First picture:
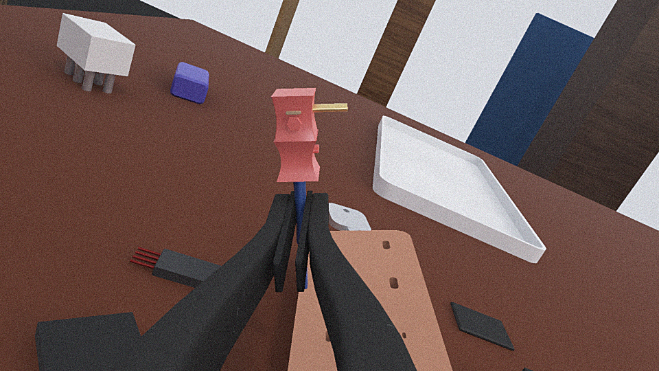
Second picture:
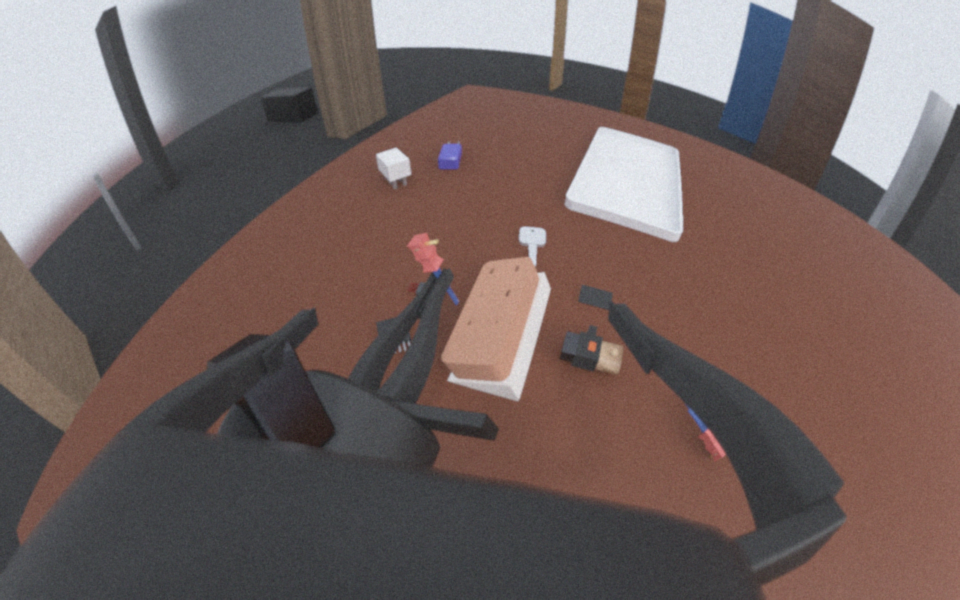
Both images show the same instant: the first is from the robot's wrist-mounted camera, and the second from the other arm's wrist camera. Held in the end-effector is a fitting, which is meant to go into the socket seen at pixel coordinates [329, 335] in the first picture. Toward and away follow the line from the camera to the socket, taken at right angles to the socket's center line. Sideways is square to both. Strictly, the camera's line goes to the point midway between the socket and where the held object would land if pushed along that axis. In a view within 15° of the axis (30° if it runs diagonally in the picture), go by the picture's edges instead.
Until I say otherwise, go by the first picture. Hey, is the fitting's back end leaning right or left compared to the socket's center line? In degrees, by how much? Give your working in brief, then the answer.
Tip at (305, 285)
50 mm back along its center line: (294, 101)
If it were straight, that would be at (296, 101)
The difference has a component of 1.6 px left
At about 4.33 px/mm, that's 1.6 / 4.33 = 0.4 mm
Its back end leans asin(0.4 / 50) = 0° that way
=> 0°
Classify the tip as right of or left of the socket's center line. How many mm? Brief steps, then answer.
Tip at (305, 285), socket at (329, 335)
Gap along the axis ≈ 11.4 mm
Pushed straight in, it lands at (307, 319)
Its miss has a component of 21.3 px left
Scale that way ≈ 3.65 px/mm
Offset = 21.3 / 3.65 = 5.8 mm
=> left, 5.8 mm
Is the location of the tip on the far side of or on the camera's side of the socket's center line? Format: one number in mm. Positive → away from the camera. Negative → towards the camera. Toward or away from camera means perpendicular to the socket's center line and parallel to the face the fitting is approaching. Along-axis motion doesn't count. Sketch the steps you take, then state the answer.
The first picture: tip at (305, 285), socket at (329, 335)
The second picture: tip at (457, 303), socket at (469, 322)
Let g be the gap along the axis, d the offset away from the first picture's camera, and s the offset to the right in the first picture
s ≈ -5.8 mm
In the first picture it looks 13.2 mm out along the axis: 0.77 g + 0.64 d + 0.02 s = 13.2
In the second picture it looks 0.1 mm across the axis (right is positive): 0.64 d + 0.77 s = 0.1
Solving: g = 11.4 mm, d = 7.1 mm
=> 7.1
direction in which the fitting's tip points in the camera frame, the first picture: [0.03, 0.93, 0.37]
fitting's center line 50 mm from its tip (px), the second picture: (418, 242)
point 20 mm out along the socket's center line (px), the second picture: (455, 301)
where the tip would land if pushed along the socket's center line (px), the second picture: (464, 314)
